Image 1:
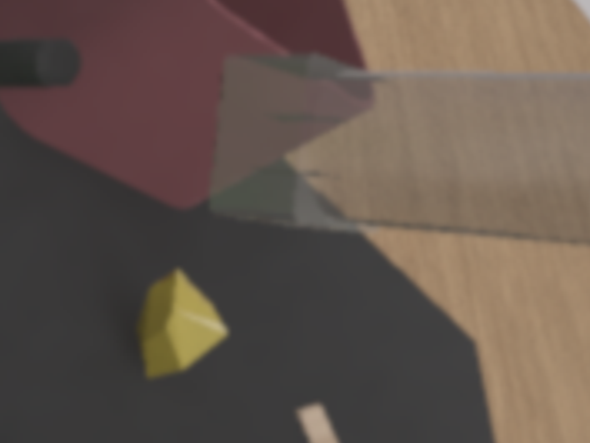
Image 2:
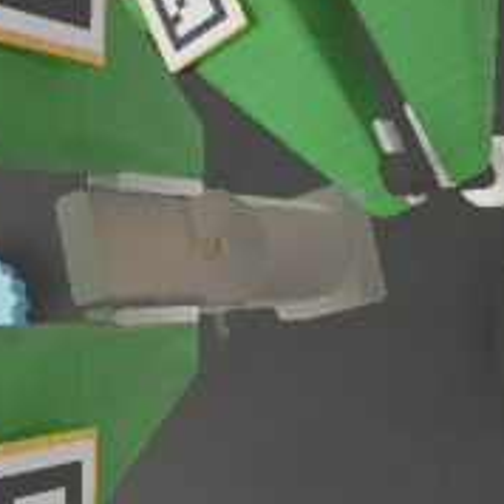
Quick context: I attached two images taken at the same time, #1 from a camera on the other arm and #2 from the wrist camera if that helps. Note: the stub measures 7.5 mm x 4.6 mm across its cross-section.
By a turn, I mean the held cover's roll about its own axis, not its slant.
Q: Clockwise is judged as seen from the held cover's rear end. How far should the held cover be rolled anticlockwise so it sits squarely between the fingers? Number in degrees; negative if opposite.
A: -16
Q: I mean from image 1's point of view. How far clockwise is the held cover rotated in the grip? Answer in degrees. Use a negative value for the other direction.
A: -16
